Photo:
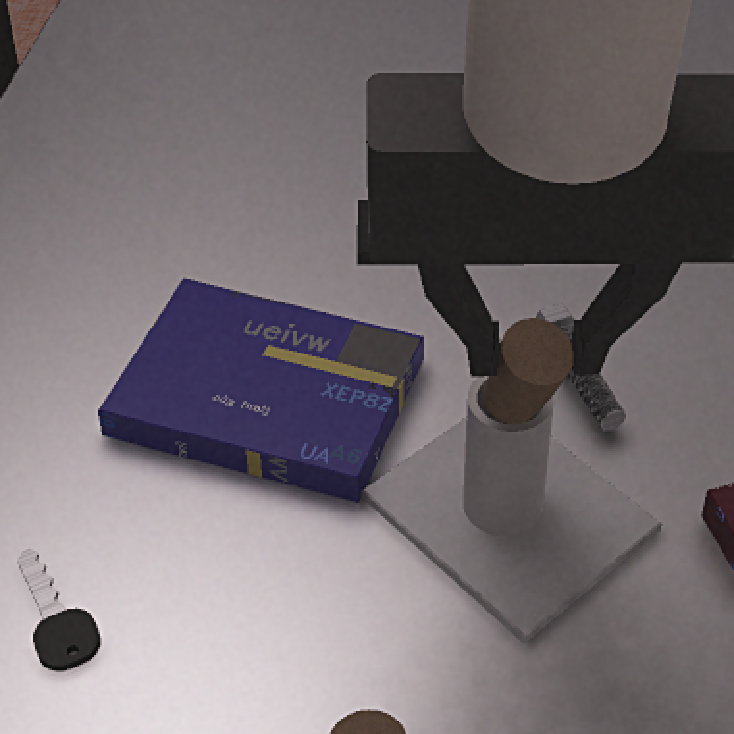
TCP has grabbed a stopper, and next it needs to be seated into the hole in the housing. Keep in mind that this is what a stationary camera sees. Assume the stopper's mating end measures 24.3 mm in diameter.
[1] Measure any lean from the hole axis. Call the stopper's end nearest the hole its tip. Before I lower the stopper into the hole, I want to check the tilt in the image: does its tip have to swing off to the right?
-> Yes
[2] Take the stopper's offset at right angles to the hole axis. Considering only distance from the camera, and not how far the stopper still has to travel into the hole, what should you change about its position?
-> Move it farther from the camera
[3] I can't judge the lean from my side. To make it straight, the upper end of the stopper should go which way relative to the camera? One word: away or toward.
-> away
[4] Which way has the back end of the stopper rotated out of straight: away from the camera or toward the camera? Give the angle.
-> Toward the camera, 13.9°
